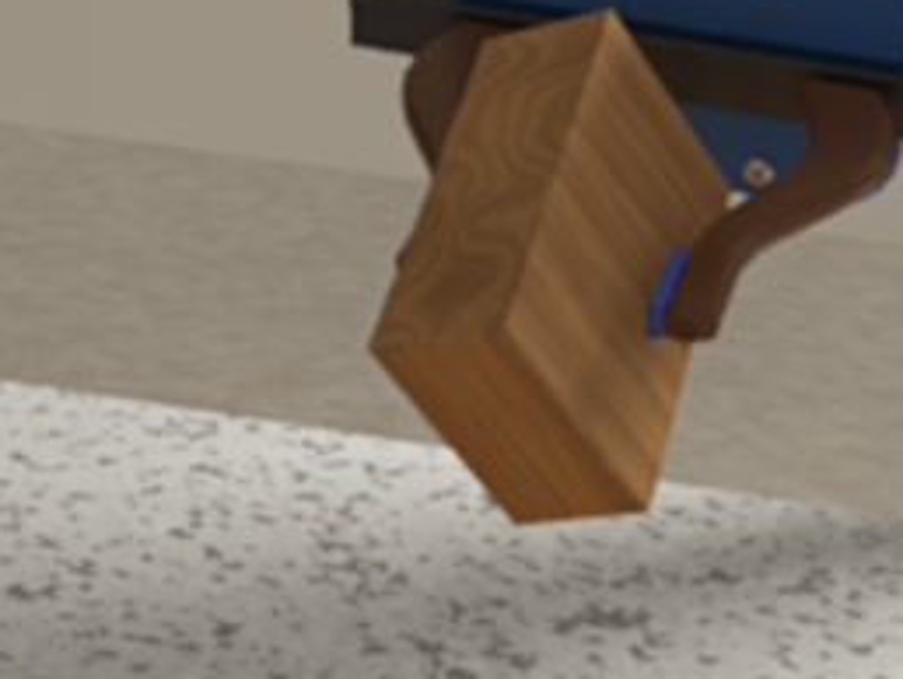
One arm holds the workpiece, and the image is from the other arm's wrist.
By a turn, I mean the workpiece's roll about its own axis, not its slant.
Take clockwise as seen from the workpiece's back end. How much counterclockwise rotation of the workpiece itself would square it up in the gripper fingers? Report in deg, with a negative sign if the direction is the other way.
+27

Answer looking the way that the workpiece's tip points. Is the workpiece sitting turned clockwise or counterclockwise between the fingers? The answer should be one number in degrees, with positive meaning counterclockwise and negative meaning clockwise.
-27

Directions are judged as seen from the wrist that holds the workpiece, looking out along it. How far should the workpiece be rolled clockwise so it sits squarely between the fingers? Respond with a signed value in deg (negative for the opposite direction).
-27

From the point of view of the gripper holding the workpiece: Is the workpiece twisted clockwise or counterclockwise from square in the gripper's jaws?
clockwise
